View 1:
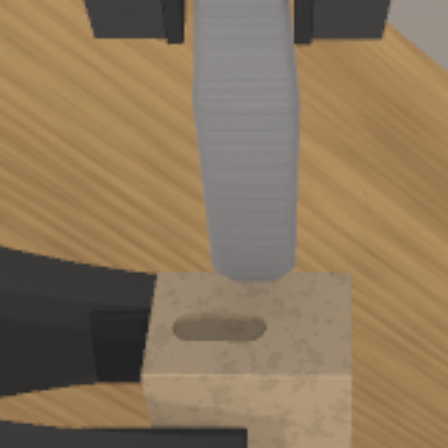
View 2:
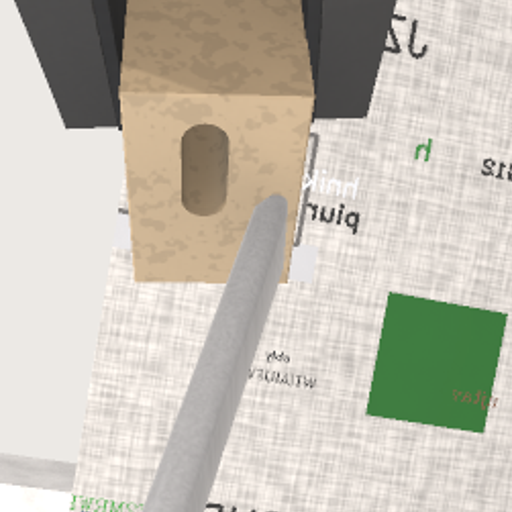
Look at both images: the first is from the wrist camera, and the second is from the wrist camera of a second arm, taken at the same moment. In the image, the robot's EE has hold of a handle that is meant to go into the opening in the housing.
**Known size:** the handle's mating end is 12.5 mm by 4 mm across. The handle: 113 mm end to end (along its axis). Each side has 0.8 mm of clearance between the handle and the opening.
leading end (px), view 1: [254, 274]
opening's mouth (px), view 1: [219, 327]
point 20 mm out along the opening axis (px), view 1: [207, 228]
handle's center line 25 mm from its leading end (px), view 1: [250, 187]
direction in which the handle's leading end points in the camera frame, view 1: [-0.02, 0.38, 0.93]
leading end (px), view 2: [277, 216]
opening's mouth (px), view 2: [204, 172]
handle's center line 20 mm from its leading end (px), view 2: [232, 346]
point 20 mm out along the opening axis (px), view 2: [205, 302]
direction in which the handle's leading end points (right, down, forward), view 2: [0.27, -0.80, 0.53]
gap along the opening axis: 2.2 mm
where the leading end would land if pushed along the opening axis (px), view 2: [276, 204]
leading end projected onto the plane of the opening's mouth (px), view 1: [255, 284]
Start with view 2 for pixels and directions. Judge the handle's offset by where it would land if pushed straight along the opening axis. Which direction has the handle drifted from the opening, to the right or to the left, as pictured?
It has drifted to the right.
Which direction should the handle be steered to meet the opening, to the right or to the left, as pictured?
It should be steered to the left.
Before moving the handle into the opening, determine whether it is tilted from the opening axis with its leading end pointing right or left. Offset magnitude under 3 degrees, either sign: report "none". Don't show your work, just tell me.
right
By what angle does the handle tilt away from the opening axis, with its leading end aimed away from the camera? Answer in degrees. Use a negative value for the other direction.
-1.4
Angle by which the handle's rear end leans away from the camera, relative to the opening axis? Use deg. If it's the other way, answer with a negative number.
1.4
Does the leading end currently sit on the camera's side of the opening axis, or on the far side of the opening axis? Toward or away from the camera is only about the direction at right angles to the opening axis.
far side
